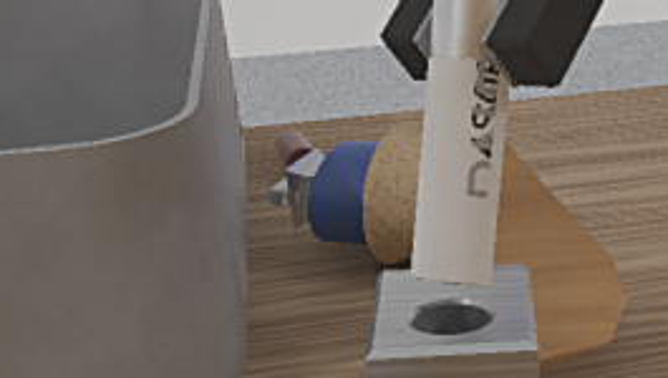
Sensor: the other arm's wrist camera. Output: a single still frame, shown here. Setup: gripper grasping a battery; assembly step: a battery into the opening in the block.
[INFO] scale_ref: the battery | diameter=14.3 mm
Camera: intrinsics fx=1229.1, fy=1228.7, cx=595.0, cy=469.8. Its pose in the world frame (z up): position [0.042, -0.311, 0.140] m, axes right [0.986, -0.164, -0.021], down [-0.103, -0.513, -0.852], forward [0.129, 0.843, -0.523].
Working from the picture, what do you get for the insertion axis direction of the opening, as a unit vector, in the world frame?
[0.00, 0.00, -1.00]

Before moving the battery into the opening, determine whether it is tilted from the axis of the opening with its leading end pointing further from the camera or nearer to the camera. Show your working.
If it were straight, the battery would be seen about 68° from end-on
It's seen about 86° from end-on
Its top leans 86 - 68 = 18° further from the camera, so its leading end points nearer to the camera
Final answer: nearer

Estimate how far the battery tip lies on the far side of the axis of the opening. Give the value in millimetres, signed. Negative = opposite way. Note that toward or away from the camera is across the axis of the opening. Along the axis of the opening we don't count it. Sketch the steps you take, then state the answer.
Leading end at (450, 281), opening at (451, 316)
Gap along the axis ≈ 8.0 mm
Pushed straight in, it lands at (454, 321)
Its miss has a component of 5.6 px nearer to the camera
Scale that way ≈ 2.24 px/mm
Offset = 5.6 / 2.24 = 2.5 mm
Final answer: -2.5

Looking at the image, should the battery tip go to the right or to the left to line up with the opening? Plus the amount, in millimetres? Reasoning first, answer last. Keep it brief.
Leading end at (450, 281), opening at (451, 316)
Gap along the axis ≈ 8.0 mm
Pushed straight in, it lands at (454, 321)
Its miss has a component of 2.8 px to the right
Scale that way ≈ 5.46 px/mm
Offset = 2.8 / 5.46 = 0.5 mm
Final answer: 0.5 mm left

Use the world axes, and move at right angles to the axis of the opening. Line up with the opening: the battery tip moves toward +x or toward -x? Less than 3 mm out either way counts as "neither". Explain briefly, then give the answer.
Move to the right ≈ -0.5 mm, along [1.00, -0.03, 0.00]
Move further from the camera ≈ 2.5 mm, along [0.03, 1.00, 0.00]
x: -0.5 × 1.0 + 2.5 × 0.03 = -0.4 mm
Final answer: neither

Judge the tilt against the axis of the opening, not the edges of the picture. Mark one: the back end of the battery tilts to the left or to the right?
right

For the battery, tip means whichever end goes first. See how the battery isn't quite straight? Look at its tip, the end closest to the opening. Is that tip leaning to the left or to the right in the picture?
Left
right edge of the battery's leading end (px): (490, 285)
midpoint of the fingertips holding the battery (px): (464, 65)
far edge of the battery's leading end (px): (448, 277)
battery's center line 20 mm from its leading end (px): (461, 167)
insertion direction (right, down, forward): [0.02, 0.85, 0.52]
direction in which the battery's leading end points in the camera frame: [-0.12, 0.97, 0.21]
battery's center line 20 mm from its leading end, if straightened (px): (441, 172)
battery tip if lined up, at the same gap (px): (447, 276)
